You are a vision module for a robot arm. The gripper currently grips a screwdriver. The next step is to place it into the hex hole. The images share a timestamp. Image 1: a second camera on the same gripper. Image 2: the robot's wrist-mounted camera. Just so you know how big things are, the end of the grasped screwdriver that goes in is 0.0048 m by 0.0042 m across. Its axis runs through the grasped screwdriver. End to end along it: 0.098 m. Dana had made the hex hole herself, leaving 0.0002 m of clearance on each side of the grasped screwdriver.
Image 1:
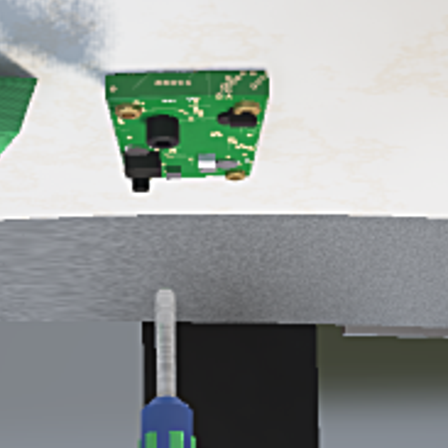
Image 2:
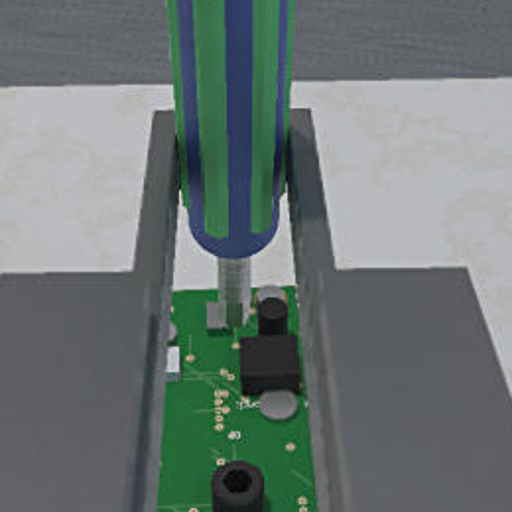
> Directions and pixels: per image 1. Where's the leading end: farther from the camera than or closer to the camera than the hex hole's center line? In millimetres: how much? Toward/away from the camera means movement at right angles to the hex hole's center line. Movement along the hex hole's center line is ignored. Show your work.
Image 1: leading end at (165, 292), hex hole at (162, 143)
Image 2: leading end at (234, 315), hex hole at (237, 481)
Let g be the gap along the axis, d the offset away from image 1's camera, and s the offset to the right in image 1
s ≈ 0.0 mm
In image 1 it looks 38.5 mm out along the axis: 0.94 g + 0.35 d = 38.5
In image 2 it looks 24.4 mm out along the axis: 0.59 g + 0.81 d = 24.4
Solving: g = 40.8 mm, d = 0.4 mm
=> farther, 0.4 mm

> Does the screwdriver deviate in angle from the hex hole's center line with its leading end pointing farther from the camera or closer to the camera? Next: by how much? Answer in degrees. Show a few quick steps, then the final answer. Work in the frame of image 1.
If it were straight, the screwdriver would be seen about 80° from end-on
It's seen about 61° from end-on
Its back end leans 80 - 61 = 19° closer to the camera, so its leading end points farther from the camera
=> farther, 19°
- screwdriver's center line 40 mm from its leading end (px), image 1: (166, 438)
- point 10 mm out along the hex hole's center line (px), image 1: (163, 178)
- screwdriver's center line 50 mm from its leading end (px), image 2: (232, 156)
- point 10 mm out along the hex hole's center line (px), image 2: (237, 444)
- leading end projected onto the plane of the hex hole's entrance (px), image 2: (237, 480)
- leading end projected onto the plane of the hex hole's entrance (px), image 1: (162, 144)
